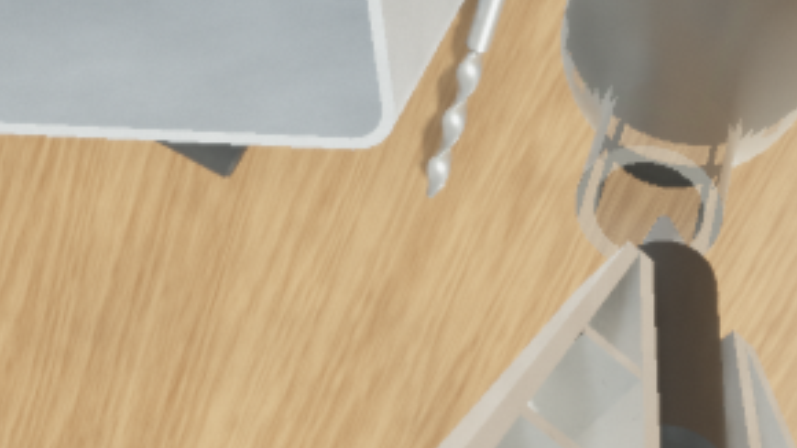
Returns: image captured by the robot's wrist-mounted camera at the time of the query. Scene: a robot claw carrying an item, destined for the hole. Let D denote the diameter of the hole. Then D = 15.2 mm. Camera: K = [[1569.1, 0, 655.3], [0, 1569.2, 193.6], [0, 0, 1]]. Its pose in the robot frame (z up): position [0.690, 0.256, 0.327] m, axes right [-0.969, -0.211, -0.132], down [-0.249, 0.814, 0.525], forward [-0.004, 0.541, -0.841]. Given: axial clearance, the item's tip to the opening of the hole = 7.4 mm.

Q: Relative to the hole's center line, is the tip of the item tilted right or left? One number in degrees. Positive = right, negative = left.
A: -5
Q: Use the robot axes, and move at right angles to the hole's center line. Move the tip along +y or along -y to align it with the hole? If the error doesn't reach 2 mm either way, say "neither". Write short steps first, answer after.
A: Move right ≈ -2.4 mm, along [-1.00, -0.01, 0.00]
Move to the far side ≈ 3.7 mm, along [-0.01, 1.00, 0.00]
y: -2.4 × -0.01 + 3.7 × 1.0 = 3.7 mm
So: +y
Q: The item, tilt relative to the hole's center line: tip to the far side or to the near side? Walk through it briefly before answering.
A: If it were straight, the item would be seen about 34° from end-on
It's seen about 26° from end-on
Its tail end leans 34 - 26 = 8° to the near side, so its tip points to the far side
So: far side
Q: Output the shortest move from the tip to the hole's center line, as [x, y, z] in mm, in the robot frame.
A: [2.3, 3.7, 0.0]
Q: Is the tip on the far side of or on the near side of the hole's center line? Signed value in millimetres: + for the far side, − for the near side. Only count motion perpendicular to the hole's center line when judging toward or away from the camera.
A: -3.7
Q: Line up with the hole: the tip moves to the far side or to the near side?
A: far side
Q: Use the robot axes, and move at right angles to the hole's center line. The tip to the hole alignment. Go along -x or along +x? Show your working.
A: Move right ≈ -2.4 mm, along [-1.00, -0.01, 0.00]
Move to the far side ≈ 3.7 mm, along [-0.01, 1.00, 0.00]
x: -2.4 × -1.0 + 3.7 × -0.01 = 2.4 mm
So: +x
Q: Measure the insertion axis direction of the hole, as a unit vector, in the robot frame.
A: [0.00, 0.00, -1.00]
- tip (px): [664, 222]
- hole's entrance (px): [648, 210]
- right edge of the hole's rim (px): [702, 223]
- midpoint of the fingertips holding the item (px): [666, 318]
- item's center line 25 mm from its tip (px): [663, 315]
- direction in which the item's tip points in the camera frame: [0.01, -0.42, 0.91]
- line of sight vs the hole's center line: 33 degrees
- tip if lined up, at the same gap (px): [640, 240]
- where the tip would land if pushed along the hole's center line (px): [671, 192]
